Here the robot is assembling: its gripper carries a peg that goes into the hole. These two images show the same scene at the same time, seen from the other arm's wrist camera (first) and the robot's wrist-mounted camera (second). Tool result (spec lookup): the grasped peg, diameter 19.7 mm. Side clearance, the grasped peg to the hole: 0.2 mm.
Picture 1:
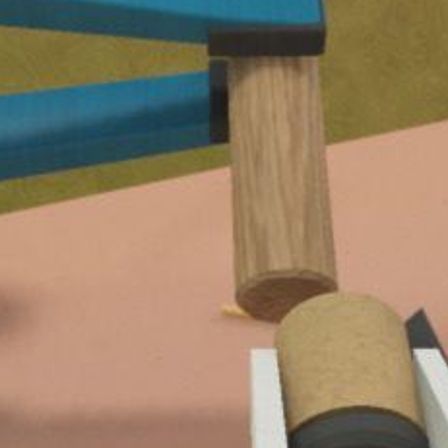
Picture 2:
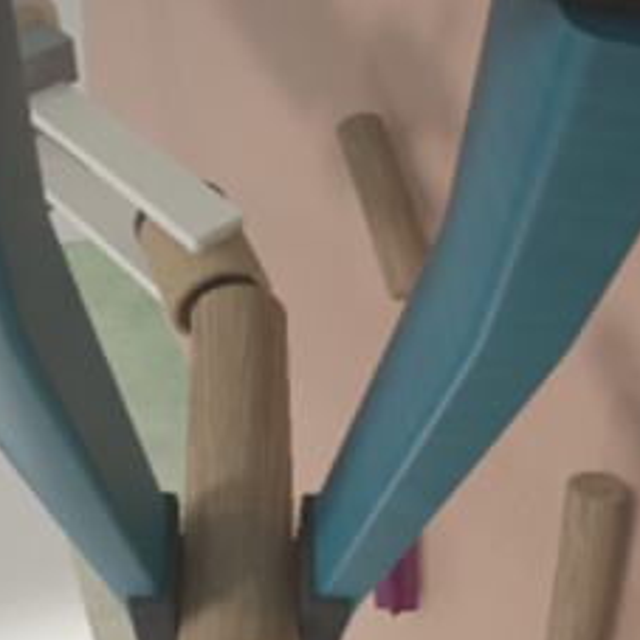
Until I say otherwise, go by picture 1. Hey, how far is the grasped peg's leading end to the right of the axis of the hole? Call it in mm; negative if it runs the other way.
-8.9

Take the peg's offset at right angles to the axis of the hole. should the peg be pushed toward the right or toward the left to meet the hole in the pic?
toward the right

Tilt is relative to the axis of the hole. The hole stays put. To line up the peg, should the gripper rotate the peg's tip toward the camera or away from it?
Rotate the tip 19° toward the camera.
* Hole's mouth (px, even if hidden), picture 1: (339, 340)
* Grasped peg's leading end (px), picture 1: (287, 301)
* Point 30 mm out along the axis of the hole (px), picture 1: (326, 240)
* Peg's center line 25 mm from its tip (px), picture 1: (280, 194)
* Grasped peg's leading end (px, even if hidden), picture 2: (239, 314)
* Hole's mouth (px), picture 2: (222, 305)
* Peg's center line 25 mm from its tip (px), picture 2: (239, 408)
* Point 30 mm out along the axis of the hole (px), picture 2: (268, 408)
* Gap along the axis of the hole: 11.0 mm
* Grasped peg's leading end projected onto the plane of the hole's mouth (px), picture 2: (222, 278)
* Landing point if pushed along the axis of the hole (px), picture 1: (289, 341)

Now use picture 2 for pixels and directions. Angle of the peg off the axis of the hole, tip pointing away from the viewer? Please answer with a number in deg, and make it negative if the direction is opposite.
7

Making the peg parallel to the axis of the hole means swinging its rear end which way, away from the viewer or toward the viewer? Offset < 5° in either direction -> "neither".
Away
